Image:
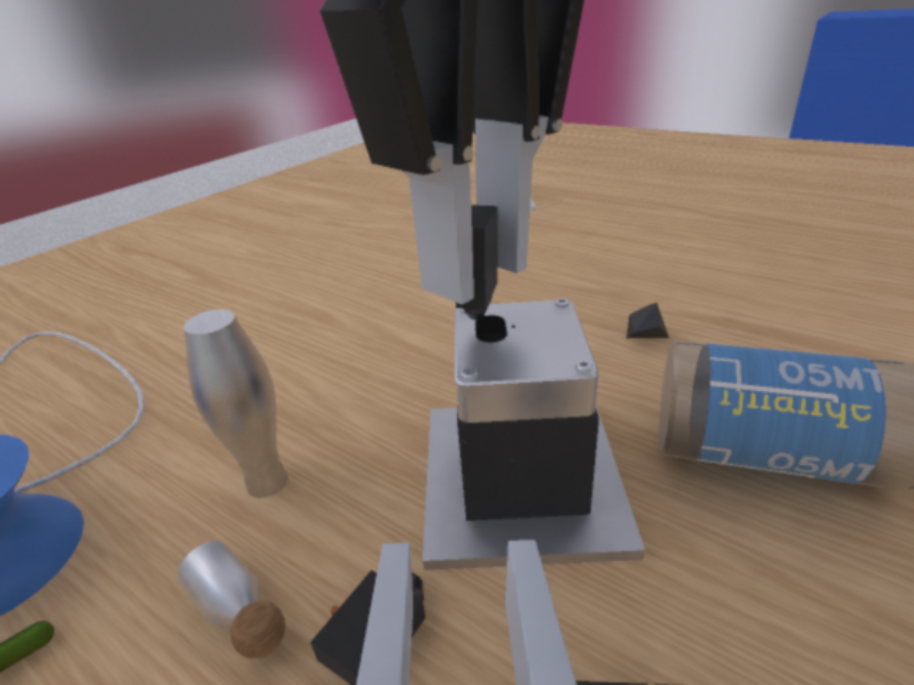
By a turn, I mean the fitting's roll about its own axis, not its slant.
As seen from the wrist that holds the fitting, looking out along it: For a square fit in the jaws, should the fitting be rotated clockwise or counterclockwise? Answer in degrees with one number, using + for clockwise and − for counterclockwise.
28.0
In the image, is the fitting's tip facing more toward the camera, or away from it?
Away
